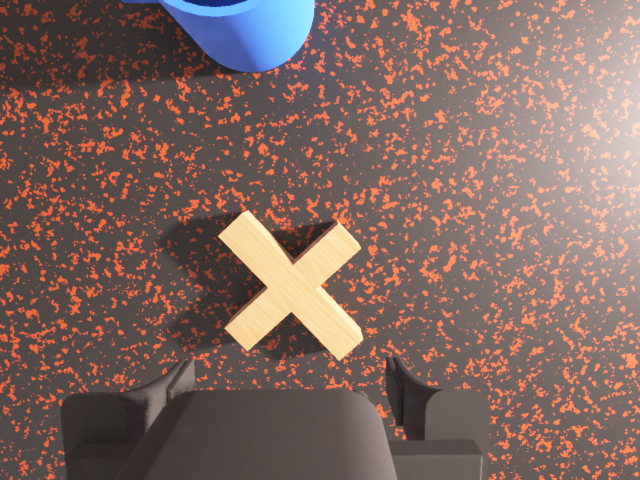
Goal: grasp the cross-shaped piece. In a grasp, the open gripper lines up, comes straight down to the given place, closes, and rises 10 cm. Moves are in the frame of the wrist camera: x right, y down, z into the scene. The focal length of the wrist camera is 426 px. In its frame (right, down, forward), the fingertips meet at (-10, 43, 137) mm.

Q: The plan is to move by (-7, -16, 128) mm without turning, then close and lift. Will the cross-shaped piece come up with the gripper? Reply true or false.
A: true

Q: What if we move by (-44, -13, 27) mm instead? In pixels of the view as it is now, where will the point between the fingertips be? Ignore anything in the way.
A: (179, 317)

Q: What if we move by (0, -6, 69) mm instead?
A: (300, 316)
